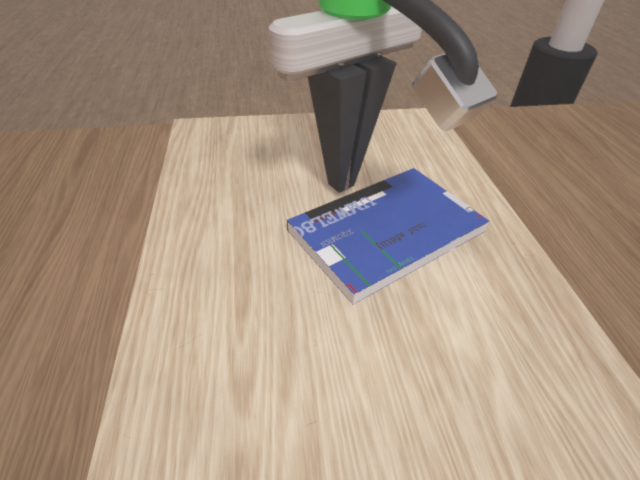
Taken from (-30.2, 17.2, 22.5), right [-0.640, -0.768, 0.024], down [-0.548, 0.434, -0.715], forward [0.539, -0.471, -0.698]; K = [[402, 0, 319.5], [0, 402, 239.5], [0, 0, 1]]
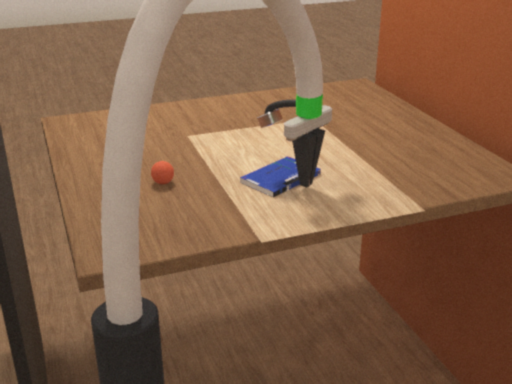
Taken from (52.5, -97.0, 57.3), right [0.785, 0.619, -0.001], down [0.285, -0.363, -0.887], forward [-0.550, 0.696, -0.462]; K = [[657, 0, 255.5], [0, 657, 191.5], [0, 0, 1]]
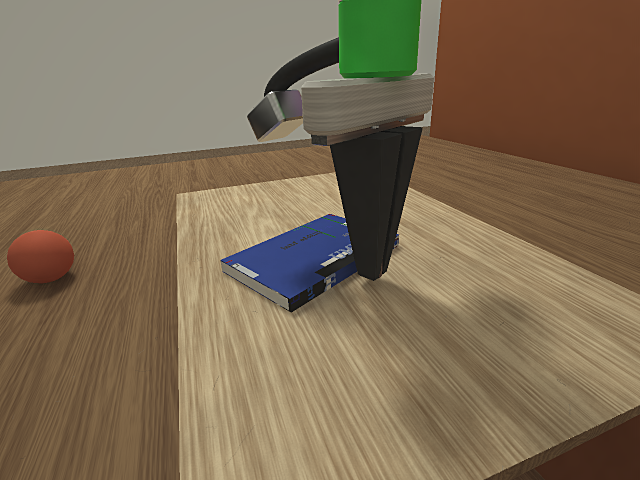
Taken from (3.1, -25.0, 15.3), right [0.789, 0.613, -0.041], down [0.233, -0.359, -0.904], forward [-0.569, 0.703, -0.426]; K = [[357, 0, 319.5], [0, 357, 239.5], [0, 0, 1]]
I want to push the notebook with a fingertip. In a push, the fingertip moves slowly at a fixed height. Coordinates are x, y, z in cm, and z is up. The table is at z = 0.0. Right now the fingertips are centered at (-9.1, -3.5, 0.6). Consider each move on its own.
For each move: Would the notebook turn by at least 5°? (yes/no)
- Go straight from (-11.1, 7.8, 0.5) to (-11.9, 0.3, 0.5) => yes
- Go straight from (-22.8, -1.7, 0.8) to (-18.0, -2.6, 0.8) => no
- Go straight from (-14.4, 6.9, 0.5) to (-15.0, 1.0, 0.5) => no
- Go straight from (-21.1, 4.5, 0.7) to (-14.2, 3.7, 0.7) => yes
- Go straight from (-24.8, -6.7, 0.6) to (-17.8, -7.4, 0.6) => yes
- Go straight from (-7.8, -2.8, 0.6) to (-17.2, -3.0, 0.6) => no
